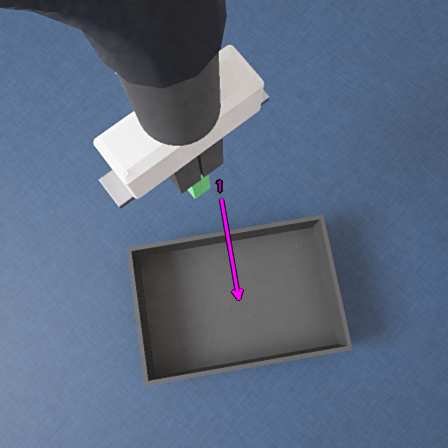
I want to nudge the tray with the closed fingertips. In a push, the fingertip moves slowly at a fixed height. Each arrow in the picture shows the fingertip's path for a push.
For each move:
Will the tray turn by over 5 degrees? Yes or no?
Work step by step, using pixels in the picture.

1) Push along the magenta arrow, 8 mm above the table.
Center of mass: (236, 298)
Path: (221, 199) to (238, 298)
Looking along the push, its line passes 3 mm left of the center of mass.
That leaves almost no lever to turn it.
Answer: No
